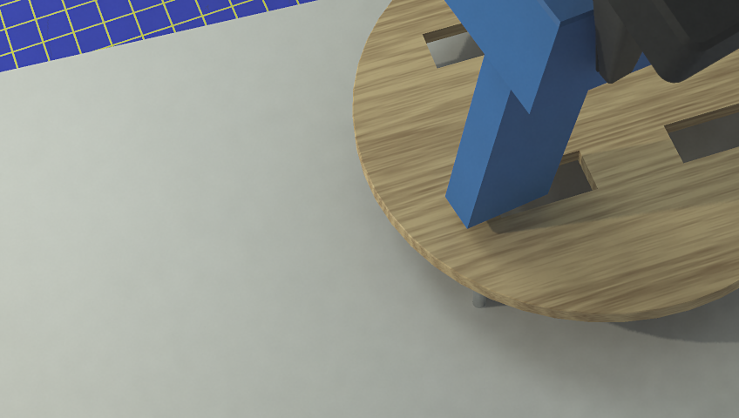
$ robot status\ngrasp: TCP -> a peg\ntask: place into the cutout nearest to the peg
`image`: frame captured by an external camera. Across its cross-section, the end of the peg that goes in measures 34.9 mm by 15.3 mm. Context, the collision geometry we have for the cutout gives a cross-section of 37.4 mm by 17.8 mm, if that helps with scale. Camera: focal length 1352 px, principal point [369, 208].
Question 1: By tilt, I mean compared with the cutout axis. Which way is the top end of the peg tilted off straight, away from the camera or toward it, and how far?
Away from the camera, 4 degrees
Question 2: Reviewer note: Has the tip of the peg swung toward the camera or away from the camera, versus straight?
The tip has swung 4° toward the camera.
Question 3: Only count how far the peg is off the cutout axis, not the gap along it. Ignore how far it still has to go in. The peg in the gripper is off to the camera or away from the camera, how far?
To the camera, 9 mm.
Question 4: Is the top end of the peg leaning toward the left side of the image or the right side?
Right side
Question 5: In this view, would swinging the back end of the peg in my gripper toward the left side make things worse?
No
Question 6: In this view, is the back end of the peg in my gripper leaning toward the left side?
No
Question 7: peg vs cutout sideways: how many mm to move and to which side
16 mm, right
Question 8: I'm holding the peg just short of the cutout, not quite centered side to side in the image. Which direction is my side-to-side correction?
Rightward.
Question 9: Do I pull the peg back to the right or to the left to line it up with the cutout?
right
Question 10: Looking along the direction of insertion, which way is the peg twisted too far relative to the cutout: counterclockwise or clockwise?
counterclockwise
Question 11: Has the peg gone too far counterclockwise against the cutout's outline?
Yes
